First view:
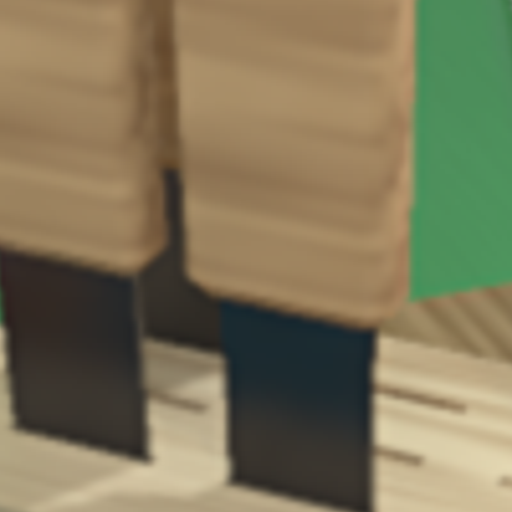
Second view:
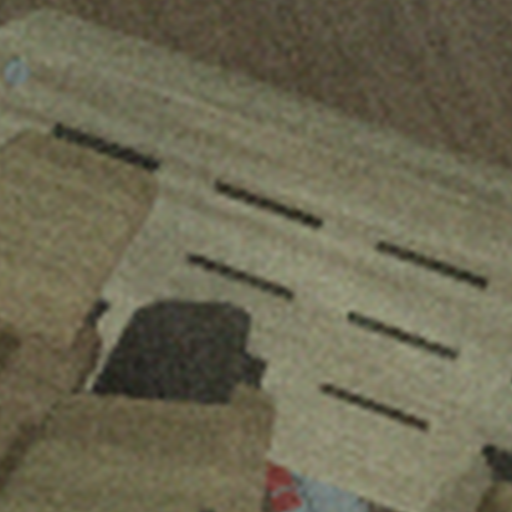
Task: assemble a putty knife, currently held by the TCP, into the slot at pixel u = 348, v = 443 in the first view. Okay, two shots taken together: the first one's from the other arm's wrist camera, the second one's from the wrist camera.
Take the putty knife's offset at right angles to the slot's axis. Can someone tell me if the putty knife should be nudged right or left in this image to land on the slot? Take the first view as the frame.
It should be nudged right.
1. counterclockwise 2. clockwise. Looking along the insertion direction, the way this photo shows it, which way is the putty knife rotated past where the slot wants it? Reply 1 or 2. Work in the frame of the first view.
1
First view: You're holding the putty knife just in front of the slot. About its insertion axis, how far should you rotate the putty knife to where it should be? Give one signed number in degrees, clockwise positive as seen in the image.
+18°
